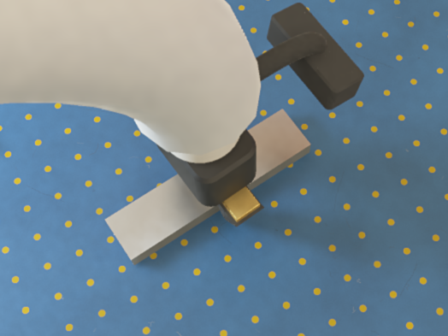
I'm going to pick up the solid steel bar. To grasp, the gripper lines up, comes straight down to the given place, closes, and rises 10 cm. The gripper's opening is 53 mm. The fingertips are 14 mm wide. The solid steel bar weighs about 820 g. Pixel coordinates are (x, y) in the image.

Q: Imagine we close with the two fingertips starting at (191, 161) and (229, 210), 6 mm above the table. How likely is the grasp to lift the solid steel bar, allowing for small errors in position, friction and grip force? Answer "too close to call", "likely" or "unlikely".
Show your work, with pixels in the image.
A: Way in: clear.
The fingers overlap it by 10 mm from their tips.
Width at the pads: 39 mm
Once gripped, the pads press on it head-on.
Weight: about 820 g
Center of mass: (210, 184), 1 mm horizontally from the middle of where it's gripped
The pads can hold that.
Answer: likely
